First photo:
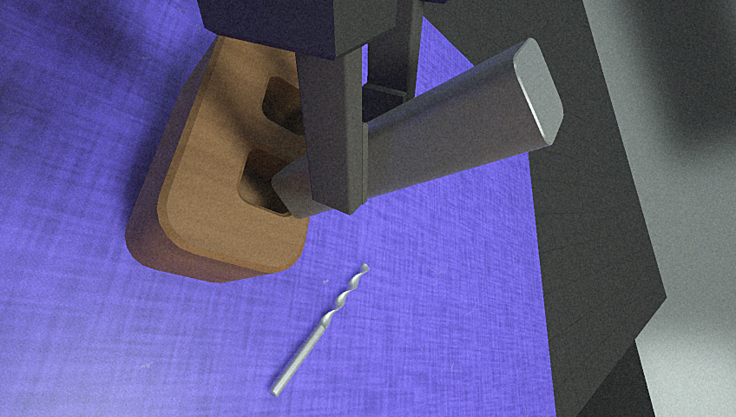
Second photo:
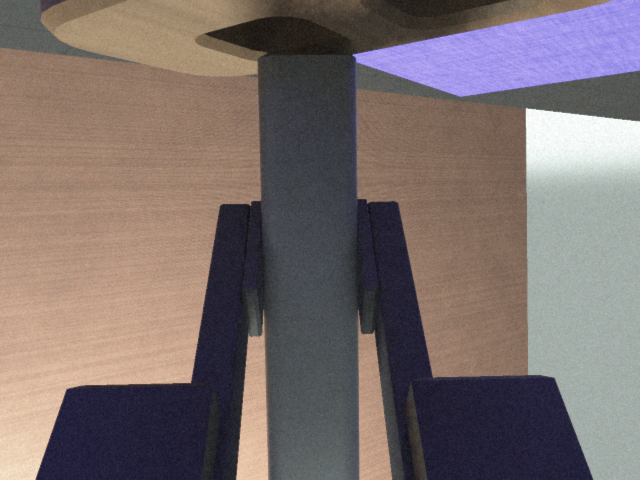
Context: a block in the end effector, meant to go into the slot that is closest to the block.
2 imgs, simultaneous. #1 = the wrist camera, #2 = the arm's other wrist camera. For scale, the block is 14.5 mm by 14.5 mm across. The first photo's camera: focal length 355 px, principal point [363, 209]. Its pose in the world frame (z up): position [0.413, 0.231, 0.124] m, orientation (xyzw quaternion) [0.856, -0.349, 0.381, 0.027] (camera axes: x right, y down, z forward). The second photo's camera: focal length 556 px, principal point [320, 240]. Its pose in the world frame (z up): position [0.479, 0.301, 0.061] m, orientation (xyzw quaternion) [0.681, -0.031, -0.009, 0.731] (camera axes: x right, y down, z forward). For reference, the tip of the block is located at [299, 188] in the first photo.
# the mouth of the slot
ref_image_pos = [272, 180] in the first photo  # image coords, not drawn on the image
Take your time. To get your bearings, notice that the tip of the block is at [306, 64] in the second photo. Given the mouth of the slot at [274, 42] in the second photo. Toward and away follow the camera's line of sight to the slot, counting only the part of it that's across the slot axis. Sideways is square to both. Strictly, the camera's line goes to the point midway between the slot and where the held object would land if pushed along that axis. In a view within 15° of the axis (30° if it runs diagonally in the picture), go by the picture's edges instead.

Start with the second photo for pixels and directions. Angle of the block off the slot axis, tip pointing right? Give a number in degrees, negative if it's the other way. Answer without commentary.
1
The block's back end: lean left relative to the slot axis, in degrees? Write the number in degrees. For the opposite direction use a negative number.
1
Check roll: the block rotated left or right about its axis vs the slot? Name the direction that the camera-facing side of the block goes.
Right
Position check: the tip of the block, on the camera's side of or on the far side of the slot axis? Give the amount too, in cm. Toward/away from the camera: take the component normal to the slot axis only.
Far side, 0.62 cm
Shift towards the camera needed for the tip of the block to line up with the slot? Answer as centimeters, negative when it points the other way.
0.62
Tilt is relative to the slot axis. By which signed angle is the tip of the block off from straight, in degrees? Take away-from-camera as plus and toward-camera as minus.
-2°
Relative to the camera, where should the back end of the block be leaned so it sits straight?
Toward the camera
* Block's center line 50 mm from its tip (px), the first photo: [444, 129]
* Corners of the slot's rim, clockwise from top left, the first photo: [252, 142], [301, 167], [291, 216], [238, 195]
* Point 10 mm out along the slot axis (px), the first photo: [291, 169]
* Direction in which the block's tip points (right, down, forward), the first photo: [-0.68, 0.18, 0.71]
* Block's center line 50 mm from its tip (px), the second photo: [312, 377]
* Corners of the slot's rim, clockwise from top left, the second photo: [192, 40], [285, 15], [351, 44], [265, 62]
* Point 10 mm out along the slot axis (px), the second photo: [277, 113]
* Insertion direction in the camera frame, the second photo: [-0.03, -1.00, -0.07]
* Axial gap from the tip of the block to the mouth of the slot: 0.17 cm
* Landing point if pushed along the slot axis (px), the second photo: [306, 53]
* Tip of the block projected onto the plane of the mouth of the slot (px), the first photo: [296, 190]
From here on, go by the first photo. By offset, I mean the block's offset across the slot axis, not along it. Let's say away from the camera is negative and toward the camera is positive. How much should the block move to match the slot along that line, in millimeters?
+5.5 mm
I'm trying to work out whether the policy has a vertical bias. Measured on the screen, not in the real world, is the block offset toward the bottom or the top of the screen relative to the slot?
Bottom
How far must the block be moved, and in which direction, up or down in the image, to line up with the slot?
5.6 mm up
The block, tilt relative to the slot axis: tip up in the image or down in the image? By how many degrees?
Up, 2 degrees
